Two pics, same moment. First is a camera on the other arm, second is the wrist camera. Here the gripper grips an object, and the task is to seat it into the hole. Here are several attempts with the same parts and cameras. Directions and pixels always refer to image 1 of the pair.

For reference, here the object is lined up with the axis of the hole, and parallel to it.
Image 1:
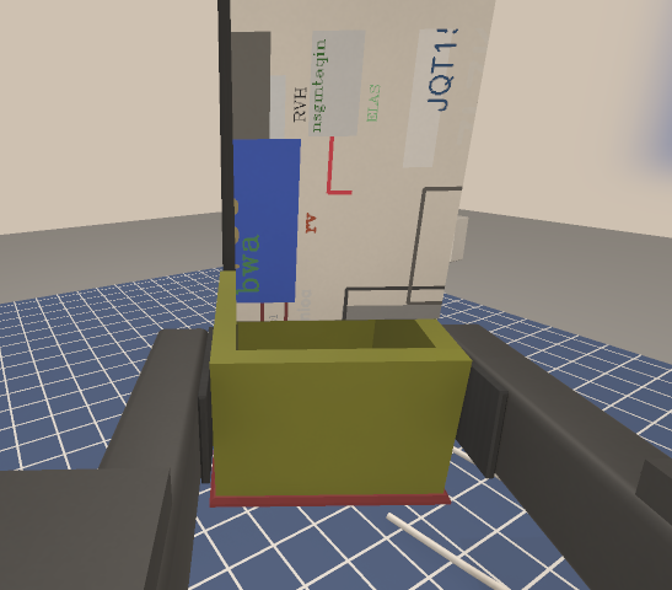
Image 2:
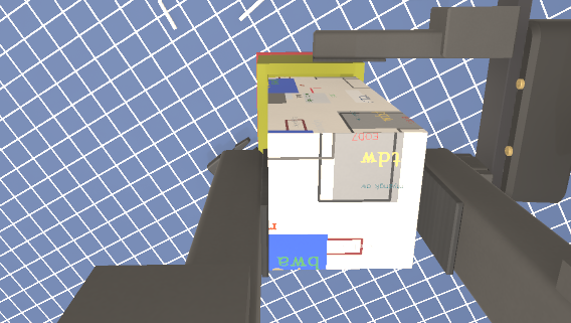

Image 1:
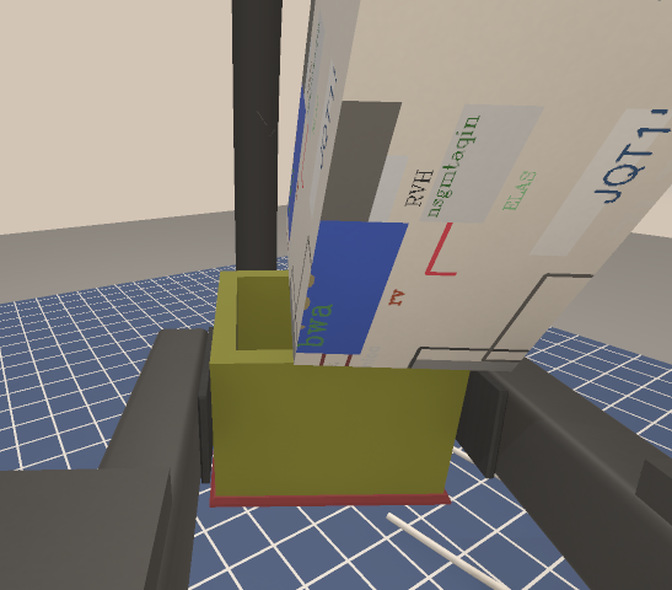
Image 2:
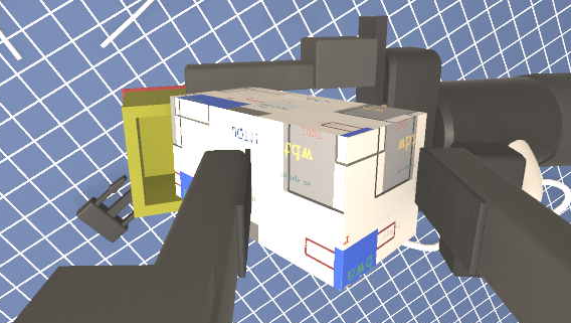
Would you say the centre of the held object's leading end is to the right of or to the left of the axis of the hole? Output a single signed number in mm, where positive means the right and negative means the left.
14
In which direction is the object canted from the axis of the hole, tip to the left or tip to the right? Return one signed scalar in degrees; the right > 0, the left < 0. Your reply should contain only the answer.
-7
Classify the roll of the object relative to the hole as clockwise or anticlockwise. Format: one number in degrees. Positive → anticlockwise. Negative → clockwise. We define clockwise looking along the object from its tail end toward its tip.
-2
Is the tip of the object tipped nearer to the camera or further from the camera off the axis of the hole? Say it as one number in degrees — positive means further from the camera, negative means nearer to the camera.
24
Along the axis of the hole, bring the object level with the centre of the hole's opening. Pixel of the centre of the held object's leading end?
[378, 326]

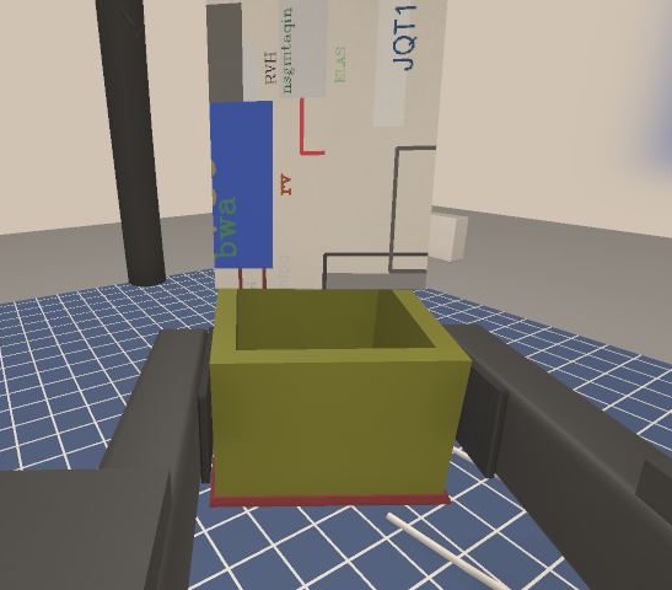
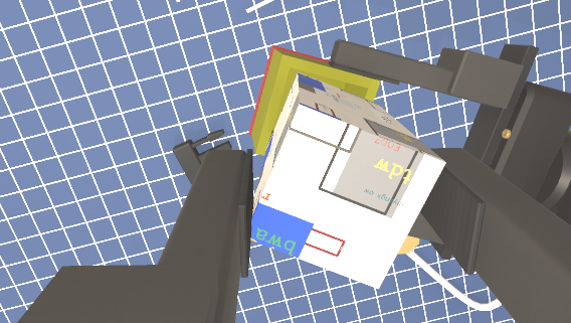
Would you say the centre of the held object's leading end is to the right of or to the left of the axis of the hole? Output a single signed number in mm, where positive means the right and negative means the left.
-2
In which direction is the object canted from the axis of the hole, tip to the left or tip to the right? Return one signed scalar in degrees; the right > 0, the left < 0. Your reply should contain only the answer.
2
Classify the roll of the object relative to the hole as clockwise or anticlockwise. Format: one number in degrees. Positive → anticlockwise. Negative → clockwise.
-6
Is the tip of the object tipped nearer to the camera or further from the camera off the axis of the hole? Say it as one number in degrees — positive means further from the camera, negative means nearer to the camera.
-10
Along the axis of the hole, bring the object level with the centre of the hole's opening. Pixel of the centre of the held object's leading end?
[311, 306]

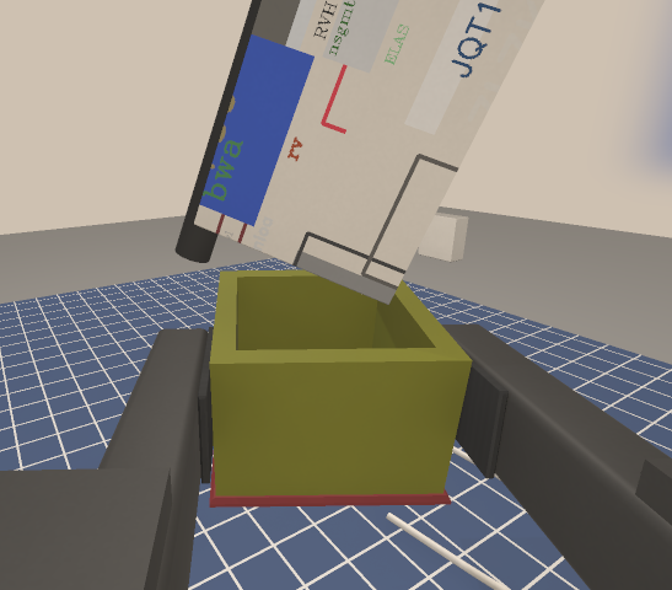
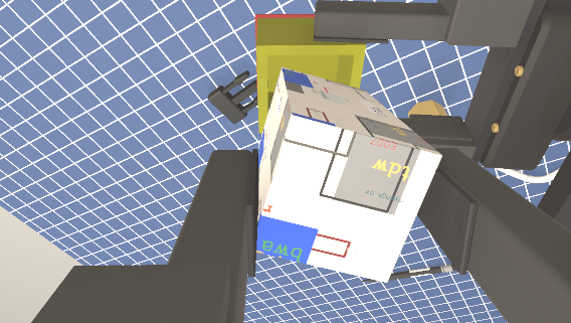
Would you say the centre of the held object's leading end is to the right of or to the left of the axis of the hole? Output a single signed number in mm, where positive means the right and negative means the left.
-5
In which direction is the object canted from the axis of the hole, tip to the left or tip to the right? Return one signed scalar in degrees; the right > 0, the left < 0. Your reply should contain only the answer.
-19
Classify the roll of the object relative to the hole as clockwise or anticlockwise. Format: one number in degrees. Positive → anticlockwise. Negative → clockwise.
-16
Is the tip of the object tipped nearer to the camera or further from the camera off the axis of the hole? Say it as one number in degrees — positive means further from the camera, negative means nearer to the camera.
-3
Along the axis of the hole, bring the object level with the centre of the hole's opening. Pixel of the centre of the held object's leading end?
[300, 306]
